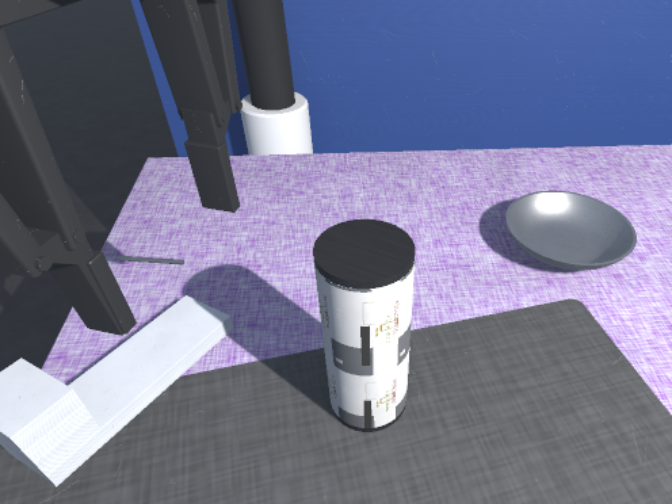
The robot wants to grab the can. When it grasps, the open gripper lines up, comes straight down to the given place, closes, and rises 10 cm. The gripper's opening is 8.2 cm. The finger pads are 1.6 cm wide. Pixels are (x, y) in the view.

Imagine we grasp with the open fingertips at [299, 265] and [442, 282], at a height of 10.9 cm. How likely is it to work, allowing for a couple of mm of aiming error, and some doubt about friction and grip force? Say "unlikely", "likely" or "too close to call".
likely
